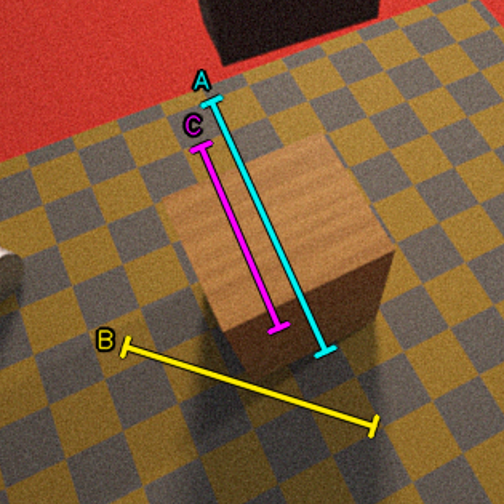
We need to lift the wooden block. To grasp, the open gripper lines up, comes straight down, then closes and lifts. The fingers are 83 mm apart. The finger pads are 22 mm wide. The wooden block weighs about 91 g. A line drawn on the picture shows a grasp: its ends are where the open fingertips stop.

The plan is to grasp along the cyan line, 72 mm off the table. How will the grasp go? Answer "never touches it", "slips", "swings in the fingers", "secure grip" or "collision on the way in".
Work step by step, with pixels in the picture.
Open fingertips: (211, 101) and (325, 351)
Way in: clear.
Between the pads: nothing. They close 9 mm short of it.
Answer: never touches it
